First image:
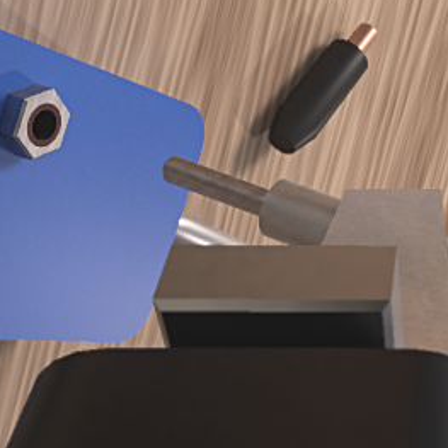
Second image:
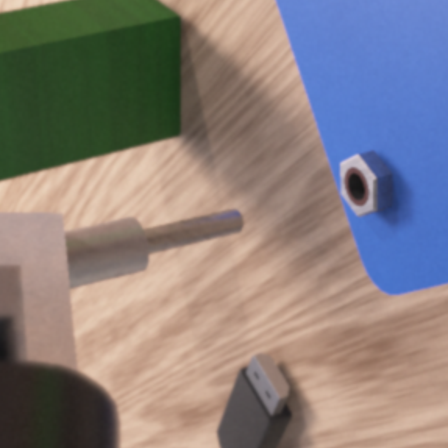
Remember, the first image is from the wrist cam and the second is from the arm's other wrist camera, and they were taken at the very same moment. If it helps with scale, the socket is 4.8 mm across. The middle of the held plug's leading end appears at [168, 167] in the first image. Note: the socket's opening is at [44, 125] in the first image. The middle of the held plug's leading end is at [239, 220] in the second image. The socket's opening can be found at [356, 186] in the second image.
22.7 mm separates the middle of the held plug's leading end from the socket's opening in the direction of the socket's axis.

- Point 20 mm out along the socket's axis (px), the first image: [154, 159]
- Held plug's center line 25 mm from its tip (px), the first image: [320, 224]
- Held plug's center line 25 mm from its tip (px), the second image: [93, 254]
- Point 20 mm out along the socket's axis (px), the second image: [252, 217]
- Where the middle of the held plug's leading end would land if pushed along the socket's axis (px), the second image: [358, 185]
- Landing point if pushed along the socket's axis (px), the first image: [43, 128]
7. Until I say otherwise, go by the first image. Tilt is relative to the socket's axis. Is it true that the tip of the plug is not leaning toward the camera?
No
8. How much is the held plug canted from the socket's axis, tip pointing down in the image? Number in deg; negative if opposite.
-3
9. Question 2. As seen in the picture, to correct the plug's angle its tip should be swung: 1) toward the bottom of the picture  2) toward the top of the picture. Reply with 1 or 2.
1
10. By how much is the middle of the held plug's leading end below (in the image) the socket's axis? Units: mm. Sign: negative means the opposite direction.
1
